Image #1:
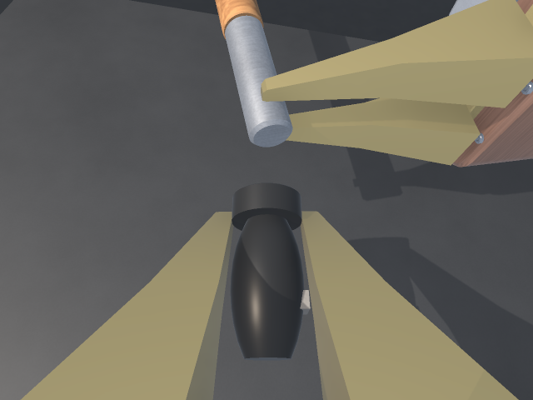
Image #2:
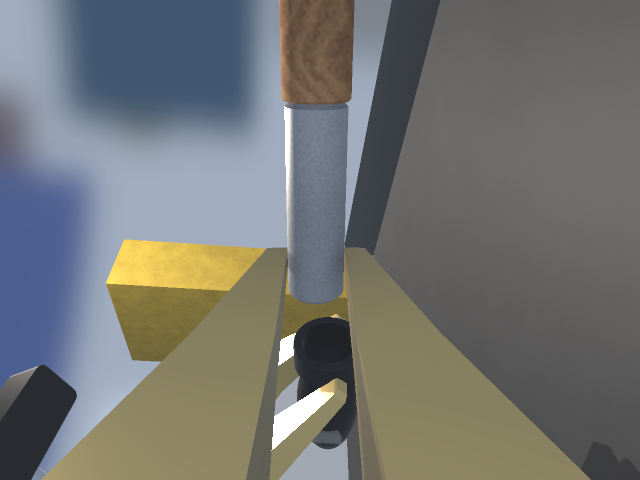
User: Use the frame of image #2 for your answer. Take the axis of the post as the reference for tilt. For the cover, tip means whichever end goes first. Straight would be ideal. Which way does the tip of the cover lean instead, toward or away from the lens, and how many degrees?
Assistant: Toward the lens, 12°

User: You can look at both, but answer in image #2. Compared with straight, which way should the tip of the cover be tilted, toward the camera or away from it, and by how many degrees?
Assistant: Away from the camera, 12°

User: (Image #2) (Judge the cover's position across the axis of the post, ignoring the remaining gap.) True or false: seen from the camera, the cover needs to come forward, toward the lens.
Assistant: True

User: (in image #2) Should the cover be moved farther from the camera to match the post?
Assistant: No

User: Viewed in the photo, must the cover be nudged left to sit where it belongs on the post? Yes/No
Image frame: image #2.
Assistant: Yes
